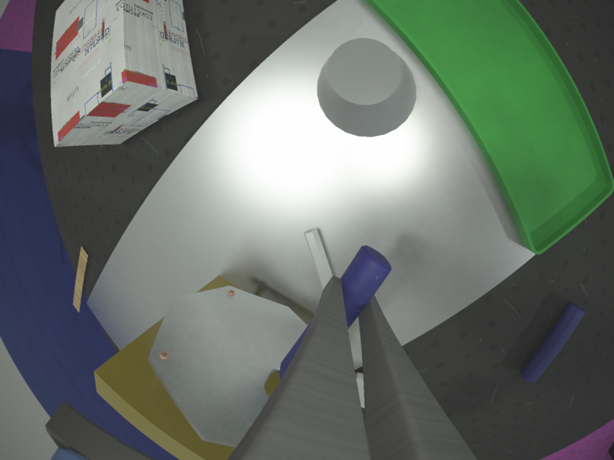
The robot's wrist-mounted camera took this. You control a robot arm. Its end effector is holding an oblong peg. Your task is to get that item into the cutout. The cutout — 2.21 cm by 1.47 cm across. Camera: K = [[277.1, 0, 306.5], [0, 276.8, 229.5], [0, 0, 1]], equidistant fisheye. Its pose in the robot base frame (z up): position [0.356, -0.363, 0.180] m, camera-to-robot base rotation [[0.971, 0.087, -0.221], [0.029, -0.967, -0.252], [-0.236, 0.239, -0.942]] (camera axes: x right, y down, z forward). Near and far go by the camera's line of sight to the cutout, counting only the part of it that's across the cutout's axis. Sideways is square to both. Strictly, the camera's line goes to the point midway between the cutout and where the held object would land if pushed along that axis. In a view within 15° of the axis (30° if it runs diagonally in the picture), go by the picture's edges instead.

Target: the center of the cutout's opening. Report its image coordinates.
[280, 384]
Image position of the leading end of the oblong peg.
[290, 374]
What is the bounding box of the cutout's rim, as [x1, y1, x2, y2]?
[265, 369, 295, 400]
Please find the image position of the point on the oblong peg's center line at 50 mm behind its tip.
[342, 306]
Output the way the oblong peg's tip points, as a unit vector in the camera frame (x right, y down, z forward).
[-0.49, 0.84, 0.23]
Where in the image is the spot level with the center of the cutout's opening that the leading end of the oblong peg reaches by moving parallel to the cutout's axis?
[285, 380]
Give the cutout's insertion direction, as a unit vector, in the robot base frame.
[-0.45, -0.89, 0.00]
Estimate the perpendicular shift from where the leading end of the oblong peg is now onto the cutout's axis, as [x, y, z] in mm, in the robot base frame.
[-1.4, 0.7, 4.3]
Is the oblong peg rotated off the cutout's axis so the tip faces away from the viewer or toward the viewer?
toward
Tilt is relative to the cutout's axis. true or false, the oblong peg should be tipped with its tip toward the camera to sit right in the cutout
false
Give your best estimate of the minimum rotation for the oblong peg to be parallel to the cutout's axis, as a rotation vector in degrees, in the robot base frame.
[5, -3, 0]
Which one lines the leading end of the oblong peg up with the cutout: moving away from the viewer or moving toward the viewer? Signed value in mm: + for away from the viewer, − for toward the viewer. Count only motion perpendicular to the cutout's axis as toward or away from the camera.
-4.6
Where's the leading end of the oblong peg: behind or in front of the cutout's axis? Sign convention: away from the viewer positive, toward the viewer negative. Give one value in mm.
4.6
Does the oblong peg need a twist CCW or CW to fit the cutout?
It needs an 11° twist CW.
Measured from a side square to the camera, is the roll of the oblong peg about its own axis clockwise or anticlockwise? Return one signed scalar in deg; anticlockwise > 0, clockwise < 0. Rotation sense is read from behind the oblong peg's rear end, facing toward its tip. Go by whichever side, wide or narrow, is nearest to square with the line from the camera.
22
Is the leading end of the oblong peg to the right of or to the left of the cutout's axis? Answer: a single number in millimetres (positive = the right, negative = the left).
0.6
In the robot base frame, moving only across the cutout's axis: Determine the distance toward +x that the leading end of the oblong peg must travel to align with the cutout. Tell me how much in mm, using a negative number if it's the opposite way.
-1.4
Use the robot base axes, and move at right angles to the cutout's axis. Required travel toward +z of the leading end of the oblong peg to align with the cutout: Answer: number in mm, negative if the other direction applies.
4.3
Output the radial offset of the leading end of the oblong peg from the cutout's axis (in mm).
4.6 mm
